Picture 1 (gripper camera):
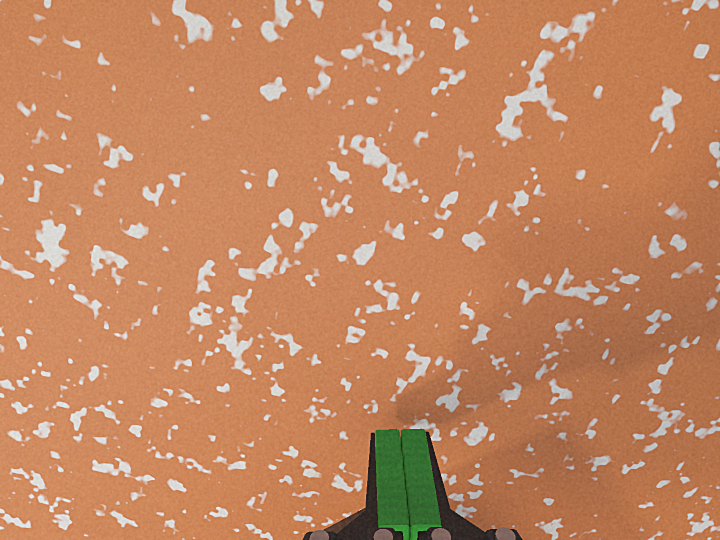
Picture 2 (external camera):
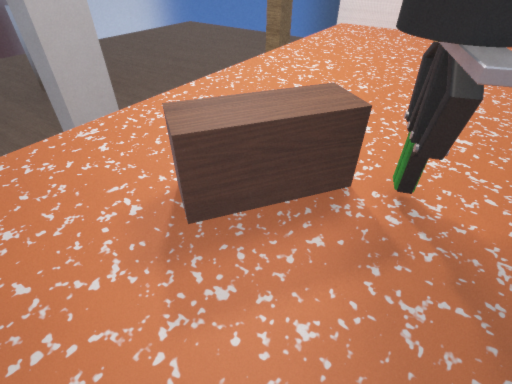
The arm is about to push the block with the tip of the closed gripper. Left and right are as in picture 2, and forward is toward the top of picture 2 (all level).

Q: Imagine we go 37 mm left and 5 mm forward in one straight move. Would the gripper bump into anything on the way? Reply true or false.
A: true
